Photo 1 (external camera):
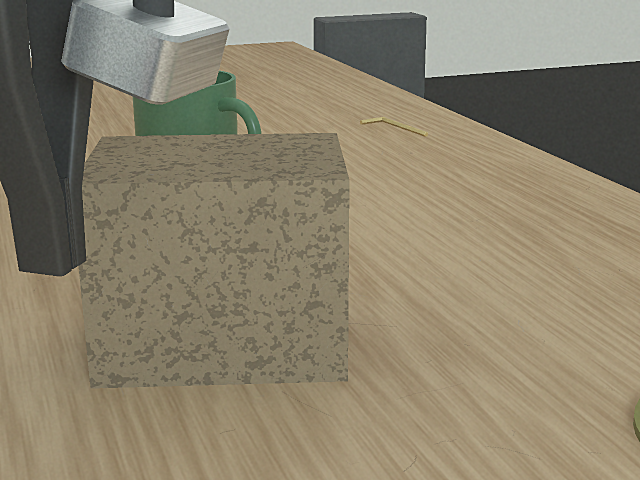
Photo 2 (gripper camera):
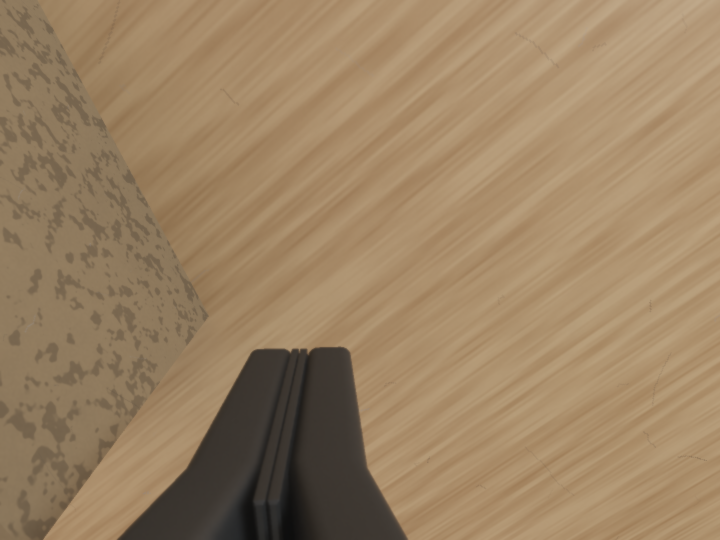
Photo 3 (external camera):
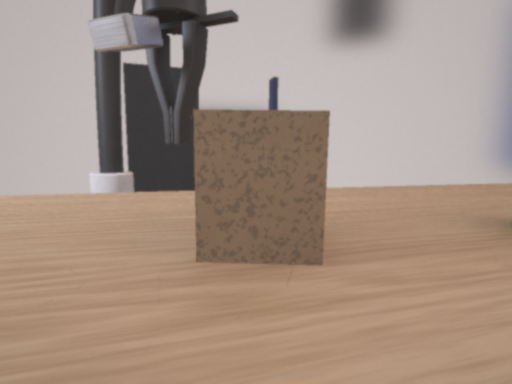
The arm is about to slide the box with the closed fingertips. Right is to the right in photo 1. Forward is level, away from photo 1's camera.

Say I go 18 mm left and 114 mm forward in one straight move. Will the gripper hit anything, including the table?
Yes
